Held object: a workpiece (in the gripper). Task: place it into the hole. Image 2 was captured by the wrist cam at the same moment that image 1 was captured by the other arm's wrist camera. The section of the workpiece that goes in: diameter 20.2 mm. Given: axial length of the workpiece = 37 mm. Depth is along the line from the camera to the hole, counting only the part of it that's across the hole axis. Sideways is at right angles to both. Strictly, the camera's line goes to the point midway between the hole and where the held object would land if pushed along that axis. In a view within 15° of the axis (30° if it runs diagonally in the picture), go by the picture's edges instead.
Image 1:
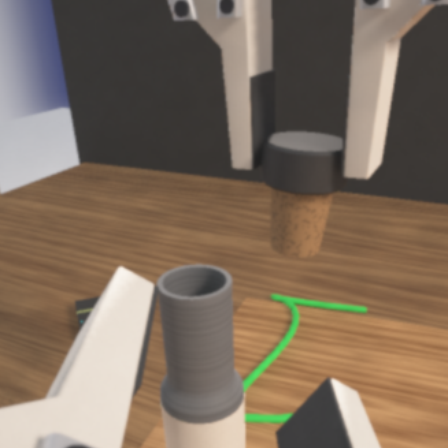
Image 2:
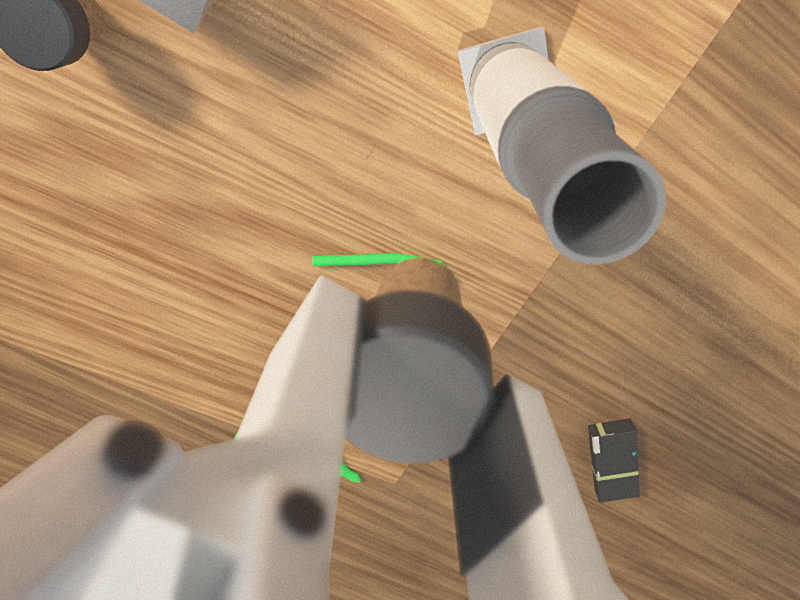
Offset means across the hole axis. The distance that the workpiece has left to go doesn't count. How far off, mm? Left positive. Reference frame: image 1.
-33.9 mm

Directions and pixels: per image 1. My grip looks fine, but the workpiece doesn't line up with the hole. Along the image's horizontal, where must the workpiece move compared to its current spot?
To the left of it.

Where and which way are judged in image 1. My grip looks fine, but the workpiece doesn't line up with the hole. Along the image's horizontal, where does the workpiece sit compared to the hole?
To the right of it.

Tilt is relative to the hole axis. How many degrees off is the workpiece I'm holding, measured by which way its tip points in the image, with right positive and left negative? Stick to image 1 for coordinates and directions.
-4°

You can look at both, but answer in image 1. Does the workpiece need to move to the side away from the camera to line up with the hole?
No
